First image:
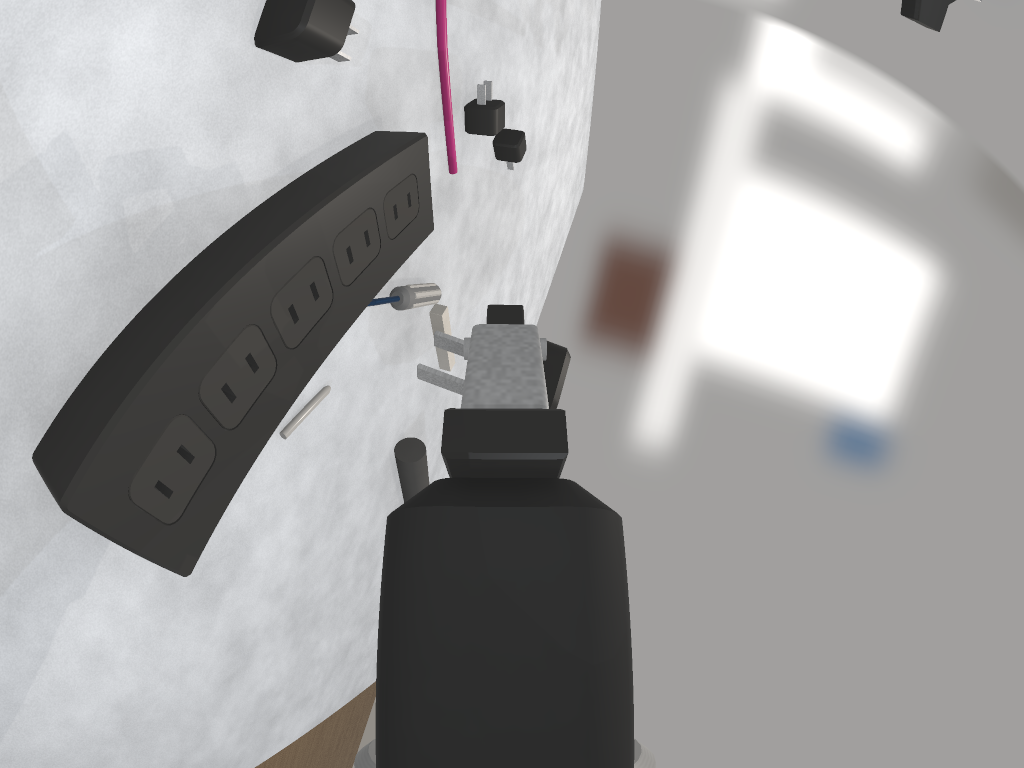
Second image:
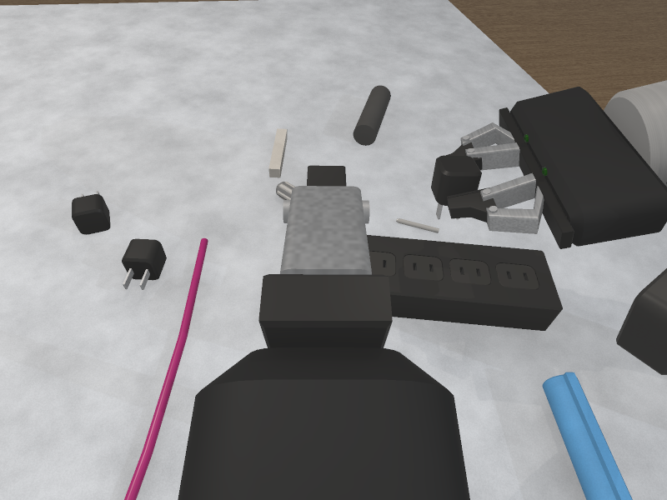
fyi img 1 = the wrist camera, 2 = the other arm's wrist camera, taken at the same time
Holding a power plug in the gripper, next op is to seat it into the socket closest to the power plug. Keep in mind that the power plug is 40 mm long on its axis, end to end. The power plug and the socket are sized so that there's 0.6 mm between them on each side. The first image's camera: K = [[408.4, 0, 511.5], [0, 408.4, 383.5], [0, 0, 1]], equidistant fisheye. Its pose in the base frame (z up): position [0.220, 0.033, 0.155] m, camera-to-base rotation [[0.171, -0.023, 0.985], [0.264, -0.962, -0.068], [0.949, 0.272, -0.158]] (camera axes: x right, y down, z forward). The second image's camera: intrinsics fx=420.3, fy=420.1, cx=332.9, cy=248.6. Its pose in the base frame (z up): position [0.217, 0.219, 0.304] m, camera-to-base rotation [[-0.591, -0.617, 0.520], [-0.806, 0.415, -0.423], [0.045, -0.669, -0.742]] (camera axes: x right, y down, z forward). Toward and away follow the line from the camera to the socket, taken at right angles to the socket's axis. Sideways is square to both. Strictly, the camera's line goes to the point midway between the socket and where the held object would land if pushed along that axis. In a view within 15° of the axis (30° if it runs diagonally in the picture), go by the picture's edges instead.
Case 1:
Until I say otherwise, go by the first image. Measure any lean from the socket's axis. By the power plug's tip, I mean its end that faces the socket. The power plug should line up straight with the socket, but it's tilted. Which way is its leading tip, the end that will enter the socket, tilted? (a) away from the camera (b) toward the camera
b

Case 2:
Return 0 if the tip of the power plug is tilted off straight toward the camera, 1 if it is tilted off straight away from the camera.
0

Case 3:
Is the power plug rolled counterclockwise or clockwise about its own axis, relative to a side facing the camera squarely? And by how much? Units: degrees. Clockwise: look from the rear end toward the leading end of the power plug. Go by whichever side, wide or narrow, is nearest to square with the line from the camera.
32° clockwise

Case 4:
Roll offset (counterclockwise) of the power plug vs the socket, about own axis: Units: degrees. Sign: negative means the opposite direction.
5

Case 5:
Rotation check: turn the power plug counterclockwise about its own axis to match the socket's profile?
No

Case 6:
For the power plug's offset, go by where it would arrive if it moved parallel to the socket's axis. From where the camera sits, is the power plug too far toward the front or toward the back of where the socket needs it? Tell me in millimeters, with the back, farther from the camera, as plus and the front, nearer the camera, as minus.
-2.1 mm

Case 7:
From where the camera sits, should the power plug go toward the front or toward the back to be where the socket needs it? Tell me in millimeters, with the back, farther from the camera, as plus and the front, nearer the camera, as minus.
+2.1 mm

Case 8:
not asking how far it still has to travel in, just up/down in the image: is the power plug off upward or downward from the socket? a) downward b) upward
a

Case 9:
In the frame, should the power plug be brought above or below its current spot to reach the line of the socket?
Above

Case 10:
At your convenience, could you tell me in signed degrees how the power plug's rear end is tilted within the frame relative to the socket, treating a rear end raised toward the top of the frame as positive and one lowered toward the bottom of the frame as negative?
-4°

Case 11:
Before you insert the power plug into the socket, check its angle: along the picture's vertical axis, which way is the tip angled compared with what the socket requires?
Up
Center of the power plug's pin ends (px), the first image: (426, 353)
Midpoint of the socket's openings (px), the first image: (304, 302)
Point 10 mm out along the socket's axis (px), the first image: (325, 307)
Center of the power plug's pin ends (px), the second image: (447, 217)
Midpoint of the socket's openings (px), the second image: (423, 267)
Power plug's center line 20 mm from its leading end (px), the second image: (452, 191)
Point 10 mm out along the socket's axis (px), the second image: (425, 258)
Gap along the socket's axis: 52.2 mm
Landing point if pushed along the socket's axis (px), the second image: (430, 266)
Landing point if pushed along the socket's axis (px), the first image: (296, 317)
